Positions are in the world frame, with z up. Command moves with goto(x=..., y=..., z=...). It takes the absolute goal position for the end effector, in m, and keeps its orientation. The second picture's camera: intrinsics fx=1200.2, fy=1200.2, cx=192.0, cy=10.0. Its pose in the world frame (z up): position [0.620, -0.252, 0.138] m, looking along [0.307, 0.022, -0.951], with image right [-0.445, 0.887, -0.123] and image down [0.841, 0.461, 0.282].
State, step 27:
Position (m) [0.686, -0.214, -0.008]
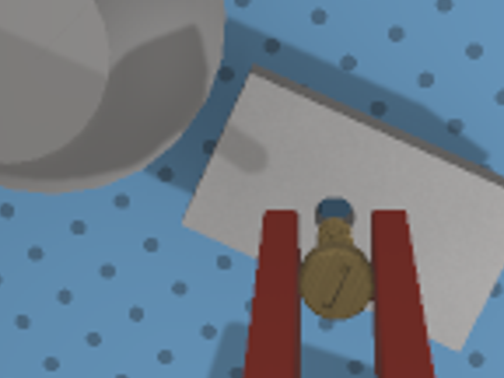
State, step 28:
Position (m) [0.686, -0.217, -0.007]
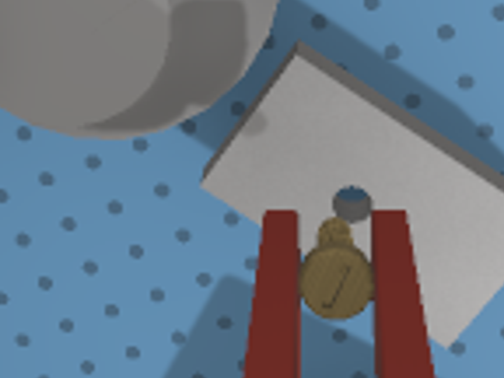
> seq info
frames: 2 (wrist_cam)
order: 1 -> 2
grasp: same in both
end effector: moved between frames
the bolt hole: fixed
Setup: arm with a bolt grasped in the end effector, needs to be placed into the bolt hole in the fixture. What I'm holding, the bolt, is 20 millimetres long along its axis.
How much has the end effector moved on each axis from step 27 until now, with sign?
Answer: [0.000, -0.003, 0.001]
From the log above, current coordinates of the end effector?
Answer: [0.686, -0.217, -0.007]
